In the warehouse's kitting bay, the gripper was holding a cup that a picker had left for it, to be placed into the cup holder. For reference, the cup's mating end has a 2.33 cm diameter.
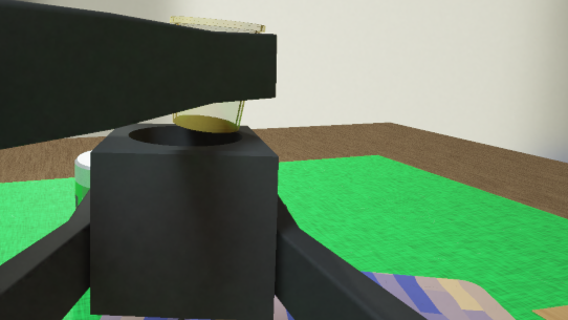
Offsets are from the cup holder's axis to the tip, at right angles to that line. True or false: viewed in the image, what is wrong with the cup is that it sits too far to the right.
True

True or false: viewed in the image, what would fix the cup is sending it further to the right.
False

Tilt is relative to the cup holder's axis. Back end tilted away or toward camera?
toward

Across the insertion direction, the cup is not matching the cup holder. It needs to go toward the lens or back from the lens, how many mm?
Toward the lens, 10 mm.

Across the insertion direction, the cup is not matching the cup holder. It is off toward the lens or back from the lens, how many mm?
Back from the lens, 10 mm.

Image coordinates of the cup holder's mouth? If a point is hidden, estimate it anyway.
(185,134)

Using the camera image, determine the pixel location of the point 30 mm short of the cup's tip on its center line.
(215,37)

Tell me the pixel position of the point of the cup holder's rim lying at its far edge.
(186,125)

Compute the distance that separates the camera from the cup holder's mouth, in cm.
13.4 cm

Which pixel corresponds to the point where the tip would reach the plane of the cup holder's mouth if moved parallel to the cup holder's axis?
(205,130)

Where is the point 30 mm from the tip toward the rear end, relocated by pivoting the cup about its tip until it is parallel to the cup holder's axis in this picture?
(207,37)

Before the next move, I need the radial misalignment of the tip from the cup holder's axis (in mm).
12 mm
